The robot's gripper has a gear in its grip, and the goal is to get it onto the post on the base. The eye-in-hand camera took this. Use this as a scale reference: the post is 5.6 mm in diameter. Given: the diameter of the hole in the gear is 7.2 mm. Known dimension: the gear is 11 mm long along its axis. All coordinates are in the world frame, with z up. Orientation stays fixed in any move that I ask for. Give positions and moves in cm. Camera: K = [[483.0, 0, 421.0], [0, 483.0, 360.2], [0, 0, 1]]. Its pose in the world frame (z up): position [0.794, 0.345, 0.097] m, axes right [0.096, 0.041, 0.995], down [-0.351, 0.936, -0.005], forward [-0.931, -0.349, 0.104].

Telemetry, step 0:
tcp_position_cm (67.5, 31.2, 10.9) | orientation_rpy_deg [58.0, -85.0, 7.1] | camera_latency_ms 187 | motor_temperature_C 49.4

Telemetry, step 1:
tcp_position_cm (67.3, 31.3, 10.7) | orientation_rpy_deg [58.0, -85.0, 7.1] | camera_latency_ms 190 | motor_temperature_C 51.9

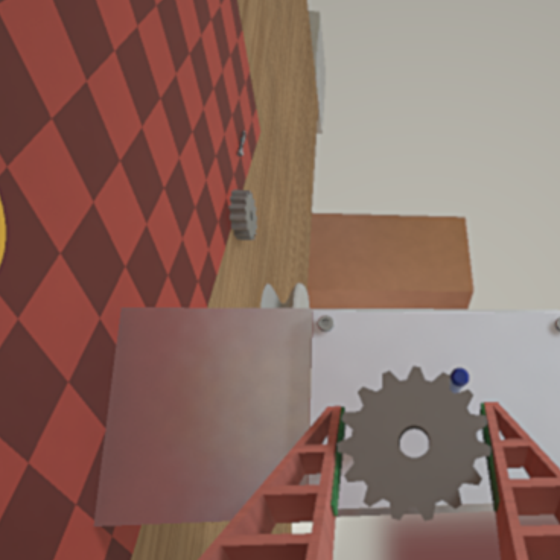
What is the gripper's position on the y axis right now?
31.3 cm
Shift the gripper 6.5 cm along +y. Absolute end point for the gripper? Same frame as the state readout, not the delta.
(67.3, 37.8, 10.7)
